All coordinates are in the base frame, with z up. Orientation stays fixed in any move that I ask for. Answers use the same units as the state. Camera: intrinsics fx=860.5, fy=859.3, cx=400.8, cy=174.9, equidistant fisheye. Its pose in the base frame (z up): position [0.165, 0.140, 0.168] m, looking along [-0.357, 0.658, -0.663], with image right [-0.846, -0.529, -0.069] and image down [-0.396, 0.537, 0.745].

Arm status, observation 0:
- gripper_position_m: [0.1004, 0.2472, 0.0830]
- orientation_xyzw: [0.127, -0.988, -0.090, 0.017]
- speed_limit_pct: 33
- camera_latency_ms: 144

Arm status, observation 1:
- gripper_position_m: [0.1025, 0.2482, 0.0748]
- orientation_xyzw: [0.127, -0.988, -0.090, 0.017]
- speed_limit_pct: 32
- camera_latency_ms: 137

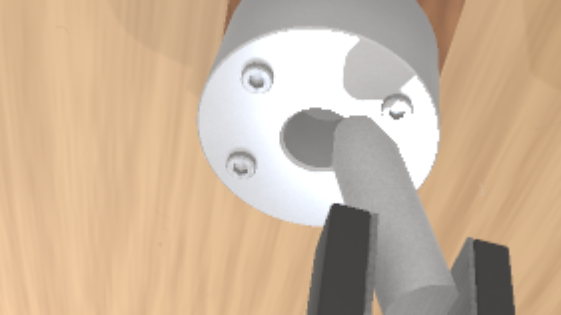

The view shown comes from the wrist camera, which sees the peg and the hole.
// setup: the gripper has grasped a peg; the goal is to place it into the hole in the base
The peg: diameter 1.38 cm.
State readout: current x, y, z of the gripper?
[0.1025, 0.2482, 0.0748]

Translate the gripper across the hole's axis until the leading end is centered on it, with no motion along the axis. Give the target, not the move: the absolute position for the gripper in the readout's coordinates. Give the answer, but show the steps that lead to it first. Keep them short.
Now at [0.1025, 0.2482, 0.0748]
Move by [0.0024, 0.0127, 0.0021]
x: 0.1025 + 0.0024 = 0.1049
y: 0.2482 + 0.0127 = 0.2609
z: 0.0748 + 0.0021 = 0.0769
Final answer: [0.1049, 0.2609, 0.0769]

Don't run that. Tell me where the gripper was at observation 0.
[0.1004, 0.2472, 0.0830]
